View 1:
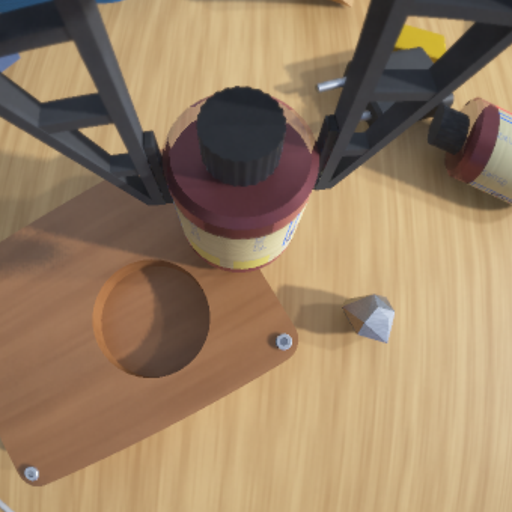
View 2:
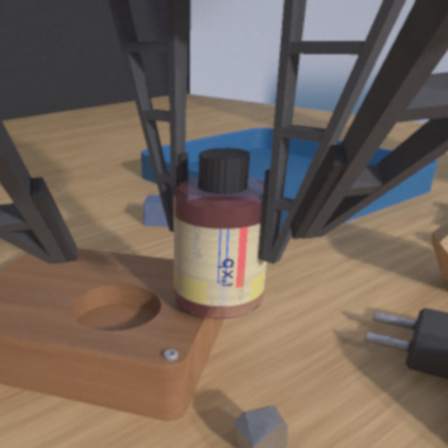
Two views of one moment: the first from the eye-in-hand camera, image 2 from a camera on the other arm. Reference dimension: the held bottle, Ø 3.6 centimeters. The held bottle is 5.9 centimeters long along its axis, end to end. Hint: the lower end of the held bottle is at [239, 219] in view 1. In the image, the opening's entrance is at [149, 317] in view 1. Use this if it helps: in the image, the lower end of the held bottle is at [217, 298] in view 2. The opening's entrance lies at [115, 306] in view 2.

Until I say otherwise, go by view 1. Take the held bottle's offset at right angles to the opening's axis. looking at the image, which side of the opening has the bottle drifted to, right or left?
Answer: right
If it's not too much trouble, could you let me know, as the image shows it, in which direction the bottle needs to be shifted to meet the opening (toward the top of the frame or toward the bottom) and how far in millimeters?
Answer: Toward the bottom of the frame, 31.3 mm
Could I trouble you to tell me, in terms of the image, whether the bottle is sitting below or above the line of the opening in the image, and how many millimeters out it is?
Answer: Above, 31.3 mm
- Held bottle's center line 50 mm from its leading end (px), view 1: [241, 144]
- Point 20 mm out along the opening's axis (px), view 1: [136, 309]
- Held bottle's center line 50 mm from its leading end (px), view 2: [223, 179]
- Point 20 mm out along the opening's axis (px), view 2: [112, 263]
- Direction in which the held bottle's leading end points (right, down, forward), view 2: [0.04, 0.86, 0.50]
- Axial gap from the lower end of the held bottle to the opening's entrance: 0.26 cm
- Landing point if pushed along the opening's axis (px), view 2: [217, 304]
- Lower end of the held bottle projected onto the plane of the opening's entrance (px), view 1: [238, 222]
